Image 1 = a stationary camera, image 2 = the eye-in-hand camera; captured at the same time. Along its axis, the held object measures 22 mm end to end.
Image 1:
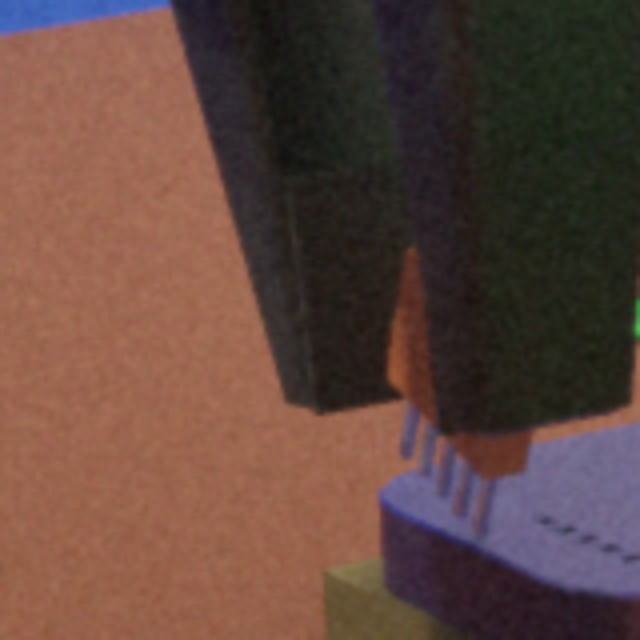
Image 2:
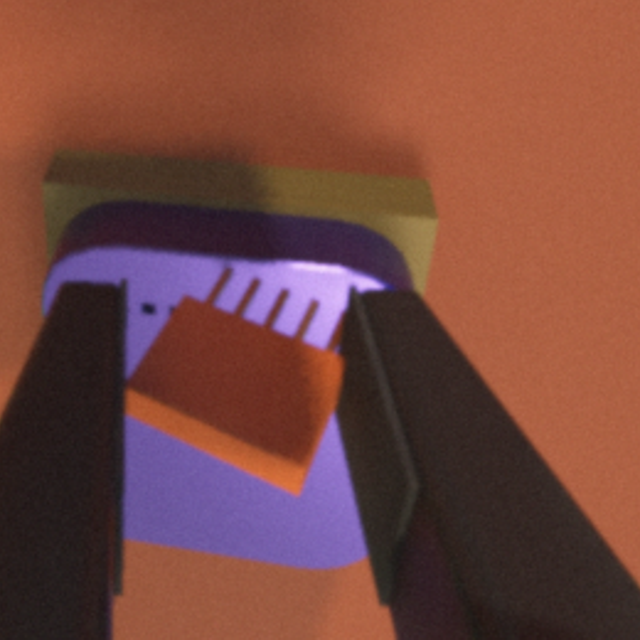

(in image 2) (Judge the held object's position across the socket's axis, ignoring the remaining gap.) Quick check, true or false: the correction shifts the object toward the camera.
False

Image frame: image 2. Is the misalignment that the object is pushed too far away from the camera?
No

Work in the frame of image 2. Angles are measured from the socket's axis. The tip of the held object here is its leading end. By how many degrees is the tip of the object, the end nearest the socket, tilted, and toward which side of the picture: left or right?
19° to the right

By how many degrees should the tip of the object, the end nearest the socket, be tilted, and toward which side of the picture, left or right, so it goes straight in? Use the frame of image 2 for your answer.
19° to the left

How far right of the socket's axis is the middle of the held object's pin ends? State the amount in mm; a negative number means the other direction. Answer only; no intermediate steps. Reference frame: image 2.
12.9

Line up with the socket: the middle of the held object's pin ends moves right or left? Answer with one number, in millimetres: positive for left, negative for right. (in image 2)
12.9

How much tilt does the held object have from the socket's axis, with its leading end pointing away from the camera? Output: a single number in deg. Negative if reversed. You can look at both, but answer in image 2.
0
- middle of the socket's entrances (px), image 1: (586, 538)
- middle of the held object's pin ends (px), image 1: (441, 494)
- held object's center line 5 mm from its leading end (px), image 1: (449, 451)
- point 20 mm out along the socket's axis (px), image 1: (583, 333)
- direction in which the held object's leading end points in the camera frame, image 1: [-0.24, 0.82, 0.53]
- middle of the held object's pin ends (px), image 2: (286, 291)
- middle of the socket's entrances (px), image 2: (175, 312)
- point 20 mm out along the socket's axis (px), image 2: (155, 450)
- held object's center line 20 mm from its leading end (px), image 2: (218, 420)
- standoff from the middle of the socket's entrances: 2.6 mm
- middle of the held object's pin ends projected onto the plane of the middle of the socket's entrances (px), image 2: (286, 276)
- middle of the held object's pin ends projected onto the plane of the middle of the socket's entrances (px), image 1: (442, 520)
